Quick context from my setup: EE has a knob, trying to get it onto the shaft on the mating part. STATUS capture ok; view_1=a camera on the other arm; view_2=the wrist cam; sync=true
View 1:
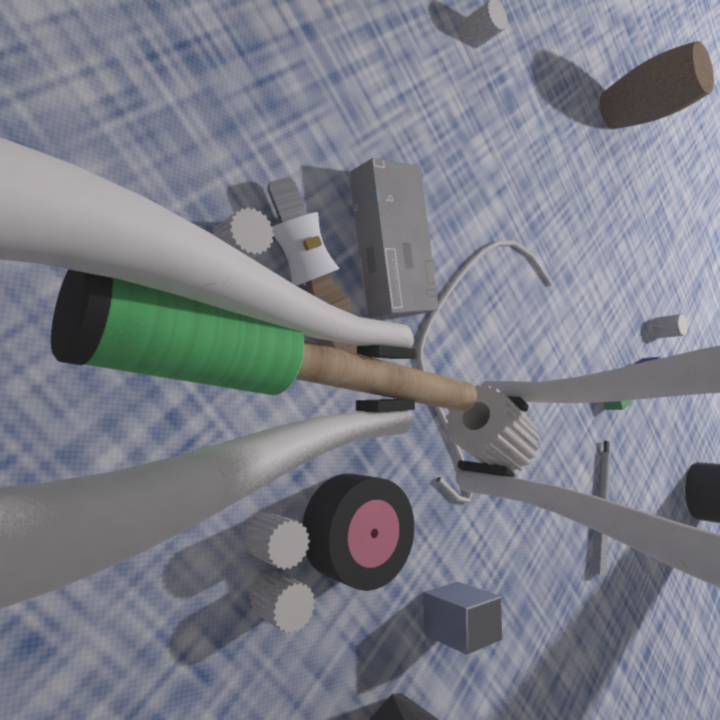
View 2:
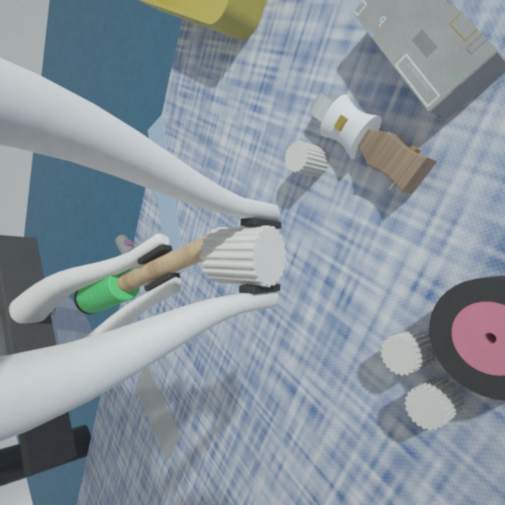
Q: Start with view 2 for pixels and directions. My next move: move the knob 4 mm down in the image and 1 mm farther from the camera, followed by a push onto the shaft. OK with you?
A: Not yet. That move goes the wrong way. Tilt the knob's rear end 17.3 deg up in the image, pivoting on its leading end. Shift the knob 4 mm up in the image and 1 mm farther from the camera. Then push it straight on.
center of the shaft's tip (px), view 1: (464, 396)
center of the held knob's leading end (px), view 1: (476, 415)
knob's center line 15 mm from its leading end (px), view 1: (501, 437)
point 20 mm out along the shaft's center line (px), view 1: (509, 406)
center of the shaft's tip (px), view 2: (207, 247)
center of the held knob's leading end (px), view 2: (219, 255)
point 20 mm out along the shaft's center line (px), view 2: (251, 227)
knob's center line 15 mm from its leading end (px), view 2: (257, 256)
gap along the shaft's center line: 5 mm
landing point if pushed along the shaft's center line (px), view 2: (209, 259)
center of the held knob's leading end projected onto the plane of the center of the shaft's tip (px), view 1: (464, 413)
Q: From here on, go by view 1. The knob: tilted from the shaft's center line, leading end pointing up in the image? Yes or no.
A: yes
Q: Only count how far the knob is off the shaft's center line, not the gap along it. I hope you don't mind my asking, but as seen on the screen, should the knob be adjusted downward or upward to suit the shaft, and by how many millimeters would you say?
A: Upward, 4 mm
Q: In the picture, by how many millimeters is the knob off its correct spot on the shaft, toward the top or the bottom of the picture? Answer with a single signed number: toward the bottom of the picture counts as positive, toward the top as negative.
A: +4 mm
